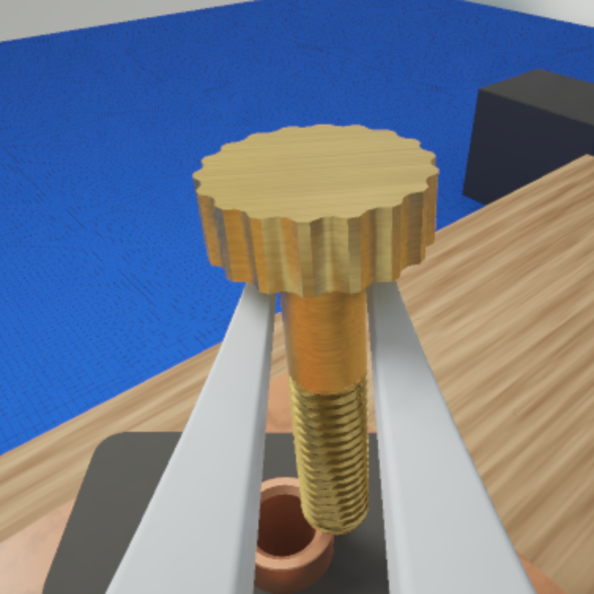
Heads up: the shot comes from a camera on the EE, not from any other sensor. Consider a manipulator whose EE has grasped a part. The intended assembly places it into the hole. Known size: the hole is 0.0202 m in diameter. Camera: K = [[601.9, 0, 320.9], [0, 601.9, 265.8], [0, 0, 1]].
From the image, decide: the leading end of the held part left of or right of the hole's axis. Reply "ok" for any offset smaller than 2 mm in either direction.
Right

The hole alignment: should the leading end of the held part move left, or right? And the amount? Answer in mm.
Left, 15.3 mm

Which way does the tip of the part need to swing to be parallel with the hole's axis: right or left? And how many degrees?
Left, 3°

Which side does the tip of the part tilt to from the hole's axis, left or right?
Right

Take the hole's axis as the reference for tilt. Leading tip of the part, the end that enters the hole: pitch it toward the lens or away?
Away

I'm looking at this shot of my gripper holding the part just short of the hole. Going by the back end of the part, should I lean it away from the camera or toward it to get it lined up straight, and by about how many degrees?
Toward the camera, 3°

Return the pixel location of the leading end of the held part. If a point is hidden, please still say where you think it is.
(335, 505)

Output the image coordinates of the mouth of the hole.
(283, 520)

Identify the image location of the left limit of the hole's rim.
(249, 521)

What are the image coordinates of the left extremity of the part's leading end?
(304, 507)

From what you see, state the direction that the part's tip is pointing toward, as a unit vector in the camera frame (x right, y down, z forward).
[0.05, 0.85, 0.53]

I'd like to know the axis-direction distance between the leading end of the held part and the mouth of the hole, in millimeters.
7.0 mm

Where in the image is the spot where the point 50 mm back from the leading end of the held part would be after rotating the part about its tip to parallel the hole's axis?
(338, 384)

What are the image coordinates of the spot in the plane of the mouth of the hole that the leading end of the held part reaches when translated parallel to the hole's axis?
(334, 519)
